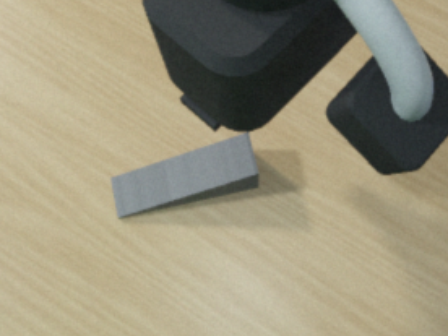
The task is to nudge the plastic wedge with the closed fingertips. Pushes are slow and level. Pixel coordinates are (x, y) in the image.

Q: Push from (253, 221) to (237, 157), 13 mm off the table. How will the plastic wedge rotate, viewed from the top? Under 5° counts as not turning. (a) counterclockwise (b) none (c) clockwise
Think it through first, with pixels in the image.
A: In the image, it goes mostly up.
The center of mass is at (202, 174).
The push's line passes right of the center of mass.
Pushing up, right of the center of mass, turns it counterclockwise.
Answer: a
